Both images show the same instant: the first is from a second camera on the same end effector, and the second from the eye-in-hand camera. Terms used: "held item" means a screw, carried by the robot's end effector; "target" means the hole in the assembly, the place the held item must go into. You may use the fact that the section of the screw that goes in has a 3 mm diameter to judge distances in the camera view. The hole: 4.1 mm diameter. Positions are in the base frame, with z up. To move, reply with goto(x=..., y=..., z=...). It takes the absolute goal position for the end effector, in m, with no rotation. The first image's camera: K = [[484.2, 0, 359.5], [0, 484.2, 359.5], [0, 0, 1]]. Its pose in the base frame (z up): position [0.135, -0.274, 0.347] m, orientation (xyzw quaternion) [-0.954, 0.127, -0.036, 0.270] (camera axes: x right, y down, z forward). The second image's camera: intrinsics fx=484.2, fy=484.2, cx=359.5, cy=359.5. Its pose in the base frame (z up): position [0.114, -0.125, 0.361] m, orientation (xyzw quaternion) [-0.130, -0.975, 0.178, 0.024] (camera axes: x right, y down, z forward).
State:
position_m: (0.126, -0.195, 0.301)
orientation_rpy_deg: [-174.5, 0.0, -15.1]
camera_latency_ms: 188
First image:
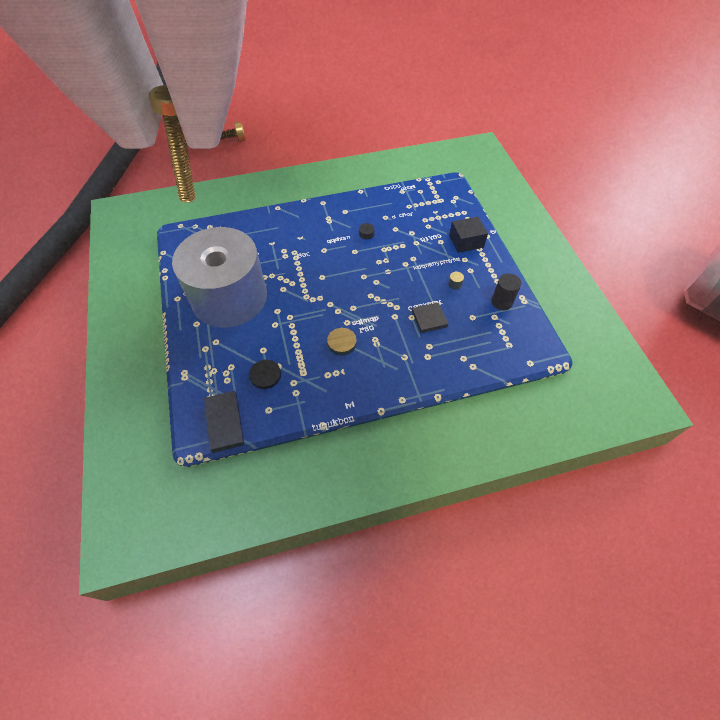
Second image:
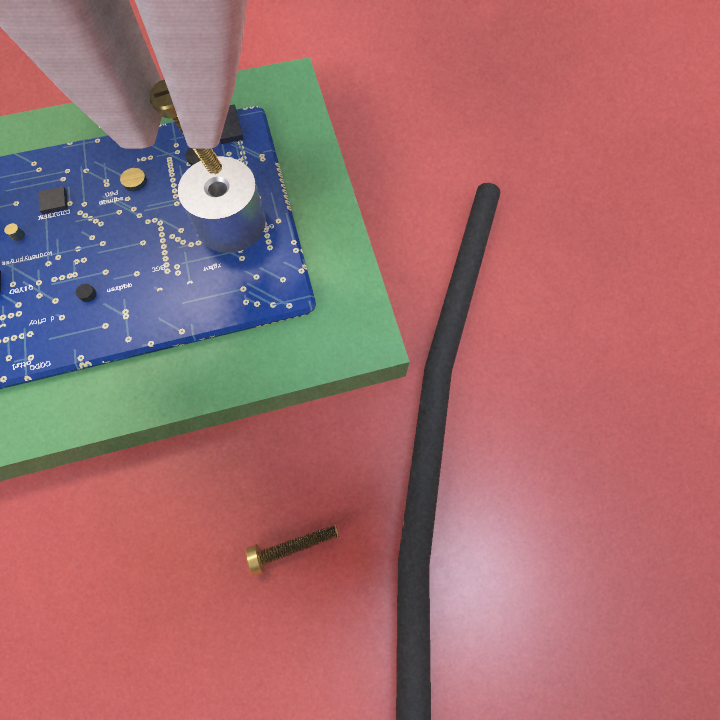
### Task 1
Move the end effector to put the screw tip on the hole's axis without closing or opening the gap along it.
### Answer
goto(x=0.128, y=-0.200, z=0.301)

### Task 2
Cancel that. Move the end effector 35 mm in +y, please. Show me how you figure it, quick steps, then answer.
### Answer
Now at (0.126, -0.195, 0.301)
Move by (0.000, 0.035, 0.000)
x: 0.126 + 0.000 = 0.126
y: -0.195 + 0.035 = -0.160
z: 0.301 + 0.000 = 0.301
=> goto(x=0.126, y=-0.160, z=0.301)
